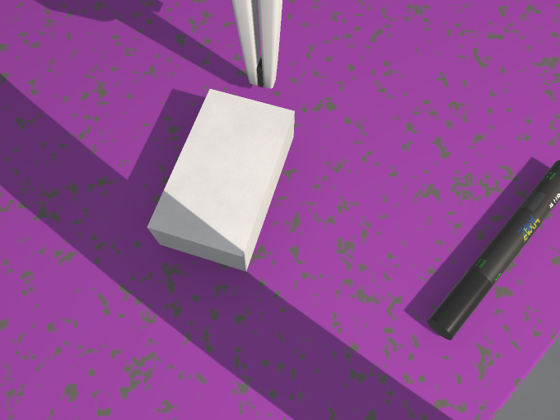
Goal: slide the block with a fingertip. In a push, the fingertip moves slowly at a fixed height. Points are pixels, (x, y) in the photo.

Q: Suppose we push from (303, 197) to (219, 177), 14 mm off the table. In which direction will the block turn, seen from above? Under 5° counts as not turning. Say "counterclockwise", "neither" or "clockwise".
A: neither
